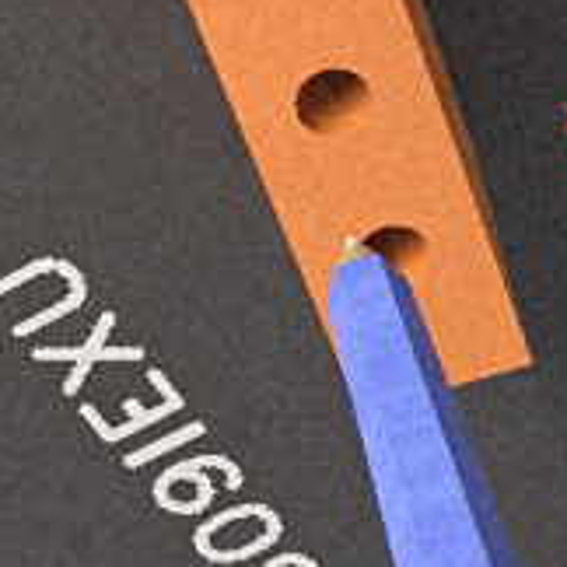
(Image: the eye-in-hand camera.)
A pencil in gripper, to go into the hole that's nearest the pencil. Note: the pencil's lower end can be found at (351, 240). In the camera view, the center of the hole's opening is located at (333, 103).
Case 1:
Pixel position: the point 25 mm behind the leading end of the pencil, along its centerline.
(386, 348)

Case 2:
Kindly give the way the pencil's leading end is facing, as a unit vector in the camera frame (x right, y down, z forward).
[0.02, -0.28, 0.96]

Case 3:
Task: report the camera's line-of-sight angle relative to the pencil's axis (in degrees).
22

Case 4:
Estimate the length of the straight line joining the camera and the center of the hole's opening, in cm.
19.3 cm

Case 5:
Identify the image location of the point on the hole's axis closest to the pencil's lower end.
(352, 236)

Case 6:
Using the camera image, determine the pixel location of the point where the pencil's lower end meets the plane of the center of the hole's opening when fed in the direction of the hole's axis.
(332, 107)

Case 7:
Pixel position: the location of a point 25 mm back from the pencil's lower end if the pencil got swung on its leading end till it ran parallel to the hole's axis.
(373, 403)

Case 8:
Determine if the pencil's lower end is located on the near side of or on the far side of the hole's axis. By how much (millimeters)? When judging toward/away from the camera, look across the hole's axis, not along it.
0.5 mm to the far side

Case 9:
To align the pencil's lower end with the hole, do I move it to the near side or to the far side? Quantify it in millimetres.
0.5 mm to the near side

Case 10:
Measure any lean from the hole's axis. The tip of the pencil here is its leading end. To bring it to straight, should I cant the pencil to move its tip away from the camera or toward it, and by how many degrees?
Tip toward the camera, 12°

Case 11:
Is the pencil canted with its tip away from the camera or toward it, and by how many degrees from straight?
Tip away from the camera, 12°
